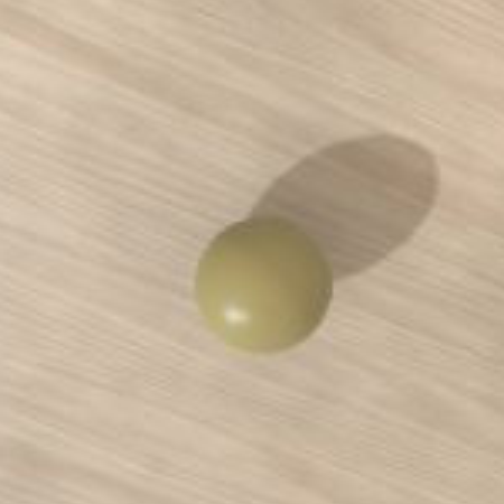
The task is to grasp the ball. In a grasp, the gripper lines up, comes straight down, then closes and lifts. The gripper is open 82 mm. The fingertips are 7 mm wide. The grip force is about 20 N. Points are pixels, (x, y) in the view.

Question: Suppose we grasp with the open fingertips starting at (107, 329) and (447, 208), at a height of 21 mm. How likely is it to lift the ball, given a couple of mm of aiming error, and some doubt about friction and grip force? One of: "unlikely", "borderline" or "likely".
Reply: borderline
